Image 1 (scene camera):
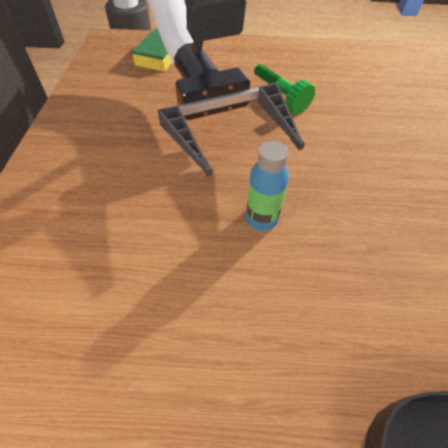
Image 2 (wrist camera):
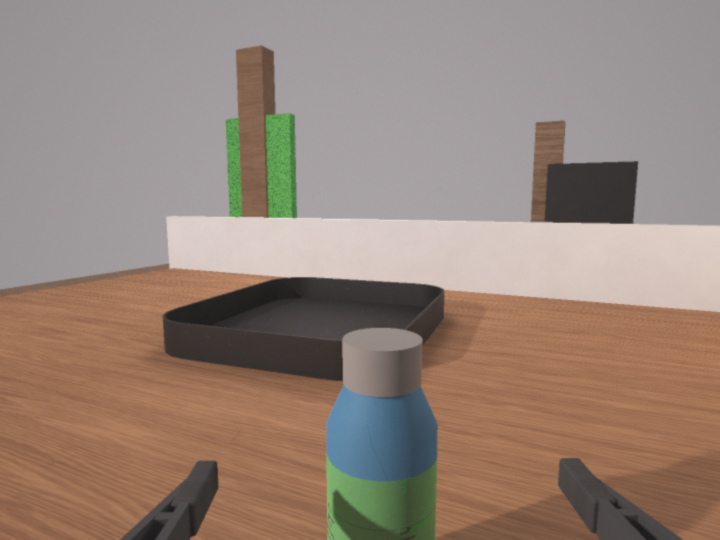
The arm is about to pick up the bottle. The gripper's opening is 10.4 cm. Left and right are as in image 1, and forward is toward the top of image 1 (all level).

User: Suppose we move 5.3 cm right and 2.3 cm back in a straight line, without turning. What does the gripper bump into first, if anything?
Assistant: The bottle
